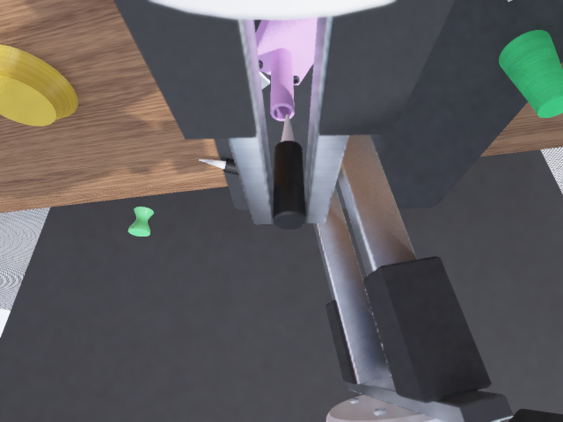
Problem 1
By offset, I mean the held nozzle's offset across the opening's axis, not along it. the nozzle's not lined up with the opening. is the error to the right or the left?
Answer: to the right
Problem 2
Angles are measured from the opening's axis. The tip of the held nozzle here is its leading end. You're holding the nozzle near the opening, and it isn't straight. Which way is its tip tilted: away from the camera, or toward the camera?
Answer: away
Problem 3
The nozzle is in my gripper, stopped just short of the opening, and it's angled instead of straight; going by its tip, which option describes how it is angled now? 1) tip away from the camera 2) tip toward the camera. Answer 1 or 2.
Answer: 1
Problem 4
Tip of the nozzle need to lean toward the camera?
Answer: Yes
